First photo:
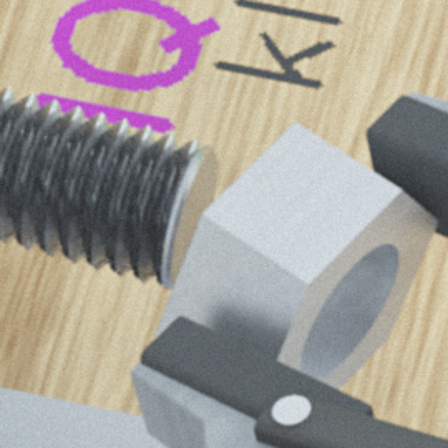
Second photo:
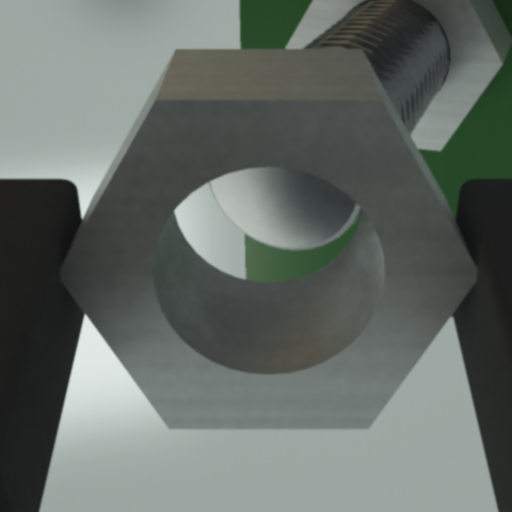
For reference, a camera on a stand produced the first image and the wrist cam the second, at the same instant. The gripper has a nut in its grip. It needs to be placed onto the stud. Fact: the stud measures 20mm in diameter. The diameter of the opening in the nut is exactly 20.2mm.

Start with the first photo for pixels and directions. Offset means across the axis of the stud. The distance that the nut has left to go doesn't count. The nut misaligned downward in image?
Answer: Yes

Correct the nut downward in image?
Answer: No

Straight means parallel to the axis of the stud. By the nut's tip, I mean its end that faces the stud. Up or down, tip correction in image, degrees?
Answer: Down 16°

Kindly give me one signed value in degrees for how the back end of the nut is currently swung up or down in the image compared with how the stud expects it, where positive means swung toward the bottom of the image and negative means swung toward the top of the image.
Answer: +16°

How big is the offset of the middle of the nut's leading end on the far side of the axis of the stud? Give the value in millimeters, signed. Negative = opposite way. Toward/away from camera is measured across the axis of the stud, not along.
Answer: -0.2

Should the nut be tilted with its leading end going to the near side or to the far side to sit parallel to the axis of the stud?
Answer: near side

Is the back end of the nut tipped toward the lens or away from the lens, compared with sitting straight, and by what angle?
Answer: Toward the lens, 12°
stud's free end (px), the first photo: (194,219)
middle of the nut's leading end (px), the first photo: (245,243)
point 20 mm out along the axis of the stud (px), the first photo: (342,260)
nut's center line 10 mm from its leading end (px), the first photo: (306,283)
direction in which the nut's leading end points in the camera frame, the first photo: [-0.76, -0.54, 0.35]
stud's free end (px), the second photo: (281,174)
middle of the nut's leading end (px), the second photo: (268,196)
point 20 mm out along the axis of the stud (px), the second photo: (210,252)
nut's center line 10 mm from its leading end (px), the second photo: (268,239)
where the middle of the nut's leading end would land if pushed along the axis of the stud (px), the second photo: (290,171)
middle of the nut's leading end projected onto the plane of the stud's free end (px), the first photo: (191,228)
